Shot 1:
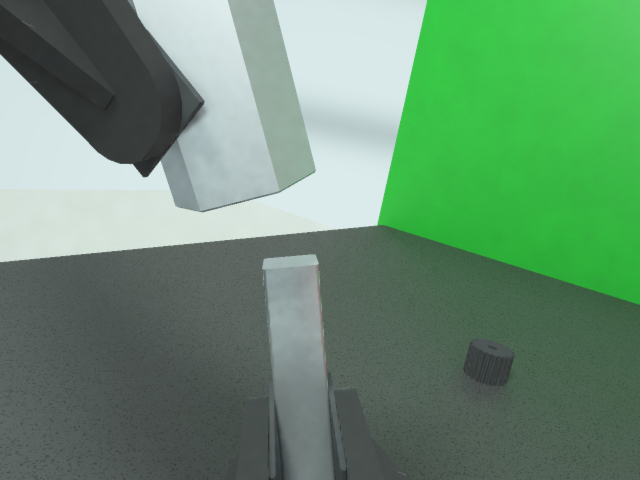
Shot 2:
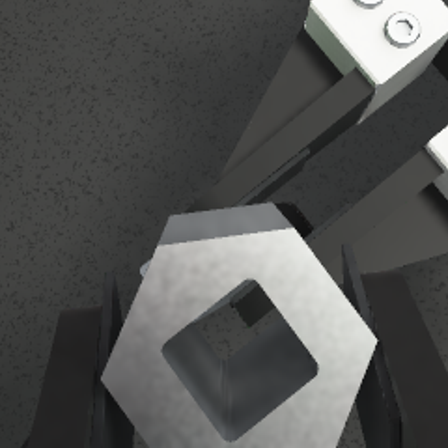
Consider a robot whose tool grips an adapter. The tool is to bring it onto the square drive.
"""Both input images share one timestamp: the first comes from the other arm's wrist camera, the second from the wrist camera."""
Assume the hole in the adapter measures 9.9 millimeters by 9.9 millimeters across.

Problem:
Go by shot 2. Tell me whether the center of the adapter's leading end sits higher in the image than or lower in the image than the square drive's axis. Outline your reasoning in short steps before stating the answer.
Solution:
Leading end at (231, 299), square drive at (188, 276)
Gap along the axis ≈ 13.4 mm
Pushed straight on, it lands at (249, 288)
Its miss has a component of 11.5 px down in the image
Scale that way ≈ 8.19 px/mm
Offset = 11.5 / 8.19 = 1.4 mm
Answer: Lower
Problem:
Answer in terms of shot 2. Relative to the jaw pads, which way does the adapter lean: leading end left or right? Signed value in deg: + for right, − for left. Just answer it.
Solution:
-1
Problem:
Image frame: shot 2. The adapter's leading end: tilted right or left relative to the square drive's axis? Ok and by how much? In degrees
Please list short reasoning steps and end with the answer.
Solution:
Leading end at (231, 299)
20 mm back along its center line: (237, 336)
If it were straight, that would be at (194, 321)
The difference has a component of 41.4 px right
At about 10.56 px/mm, that's 41.4 / 10.56 = 3.9 mm
Its back end leans asin(3.9 / 20) = 11° that way, so its leading end points left
Answer: Left, 11 degrees
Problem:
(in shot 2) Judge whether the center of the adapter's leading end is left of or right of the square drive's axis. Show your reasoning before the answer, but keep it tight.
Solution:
Leading end at (231, 299), square drive at (188, 276)
Gap along the axis ≈ 13.4 mm
Pushed straight on, it lands at (249, 288)
Its miss has a component of 61.2 px right
Scale that way ≈ 7.79 px/mm
Offset = 61.2 / 7.79 = 7.9 mm
Answer: Right
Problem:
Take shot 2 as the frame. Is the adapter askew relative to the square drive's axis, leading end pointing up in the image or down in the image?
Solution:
Up
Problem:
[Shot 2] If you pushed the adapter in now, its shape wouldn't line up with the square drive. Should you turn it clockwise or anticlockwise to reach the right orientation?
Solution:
Turn it anticlockwise.
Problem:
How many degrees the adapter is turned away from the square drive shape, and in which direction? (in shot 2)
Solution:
2° clockwise
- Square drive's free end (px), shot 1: (290, 261)
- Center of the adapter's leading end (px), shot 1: (246, 190)
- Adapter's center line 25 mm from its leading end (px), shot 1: (199, 28)
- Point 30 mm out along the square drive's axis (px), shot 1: (274, 84)
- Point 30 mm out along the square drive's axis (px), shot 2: (123, 300)
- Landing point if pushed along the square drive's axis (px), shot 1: (254, 270)
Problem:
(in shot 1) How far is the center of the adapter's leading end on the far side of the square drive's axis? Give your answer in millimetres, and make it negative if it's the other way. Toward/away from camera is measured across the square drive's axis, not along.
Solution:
-5.0
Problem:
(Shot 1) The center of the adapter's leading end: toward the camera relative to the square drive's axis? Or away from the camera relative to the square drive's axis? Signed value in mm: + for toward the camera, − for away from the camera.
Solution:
5.0
